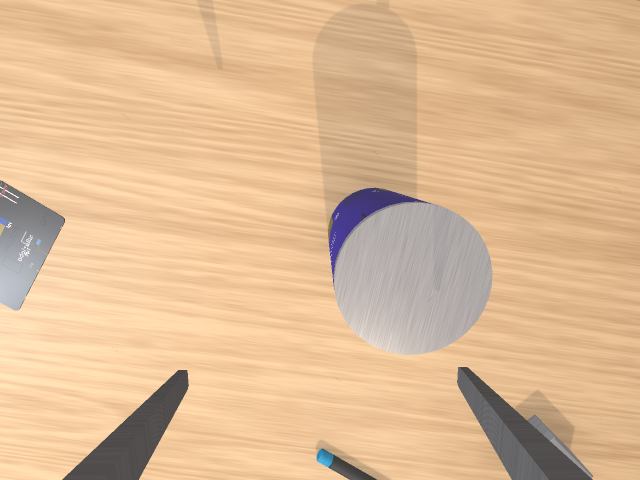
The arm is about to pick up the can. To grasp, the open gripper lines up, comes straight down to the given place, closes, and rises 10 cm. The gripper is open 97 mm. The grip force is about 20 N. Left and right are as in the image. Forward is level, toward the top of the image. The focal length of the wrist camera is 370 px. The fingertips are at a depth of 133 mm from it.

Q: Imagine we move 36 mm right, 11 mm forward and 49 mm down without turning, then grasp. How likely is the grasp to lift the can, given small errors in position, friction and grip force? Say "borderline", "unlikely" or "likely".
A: borderline

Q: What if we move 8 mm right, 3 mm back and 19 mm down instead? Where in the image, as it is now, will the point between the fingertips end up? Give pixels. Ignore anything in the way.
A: (342, 357)

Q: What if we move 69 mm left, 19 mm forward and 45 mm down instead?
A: (174, 285)

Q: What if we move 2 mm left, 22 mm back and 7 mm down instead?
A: (317, 416)

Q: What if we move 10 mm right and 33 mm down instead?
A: (344, 334)
